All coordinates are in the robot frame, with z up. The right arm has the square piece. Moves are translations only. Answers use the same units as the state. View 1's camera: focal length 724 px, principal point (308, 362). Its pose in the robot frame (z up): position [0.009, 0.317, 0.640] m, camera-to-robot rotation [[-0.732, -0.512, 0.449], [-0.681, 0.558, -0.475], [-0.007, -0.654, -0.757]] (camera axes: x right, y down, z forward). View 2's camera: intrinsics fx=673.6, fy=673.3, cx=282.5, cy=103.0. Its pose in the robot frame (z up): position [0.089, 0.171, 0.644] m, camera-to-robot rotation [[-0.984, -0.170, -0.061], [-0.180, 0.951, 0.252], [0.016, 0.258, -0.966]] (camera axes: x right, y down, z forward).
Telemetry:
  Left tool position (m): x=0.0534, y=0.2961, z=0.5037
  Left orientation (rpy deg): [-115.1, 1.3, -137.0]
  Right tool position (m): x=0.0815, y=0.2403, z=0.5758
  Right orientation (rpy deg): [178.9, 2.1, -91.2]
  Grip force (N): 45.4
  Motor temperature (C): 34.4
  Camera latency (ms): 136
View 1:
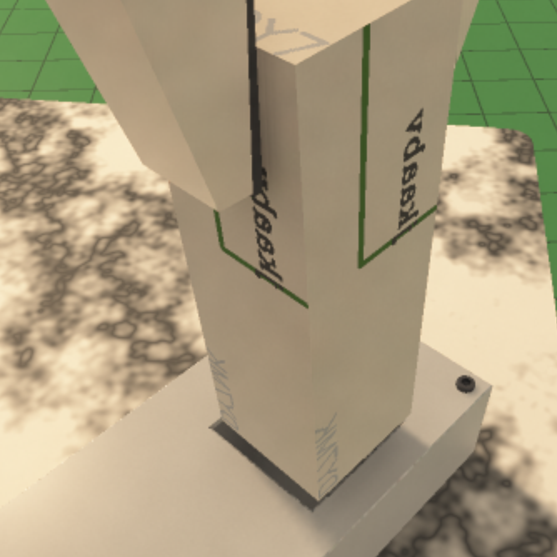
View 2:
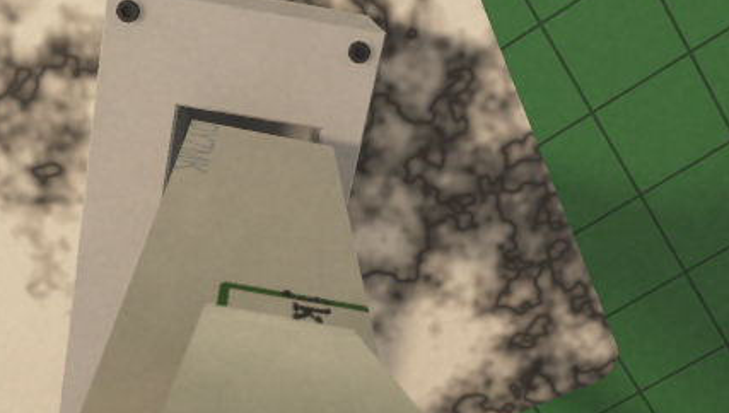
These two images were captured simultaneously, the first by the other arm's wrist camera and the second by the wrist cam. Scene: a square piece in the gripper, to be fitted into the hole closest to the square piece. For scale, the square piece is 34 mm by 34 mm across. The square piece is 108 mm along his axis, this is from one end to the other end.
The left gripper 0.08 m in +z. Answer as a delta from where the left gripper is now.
x=0.0000, y=0.0000, z=0.0800

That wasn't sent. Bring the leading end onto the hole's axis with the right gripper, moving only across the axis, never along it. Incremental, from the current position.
x=0.0031, y=-0.0002, z=0.0000
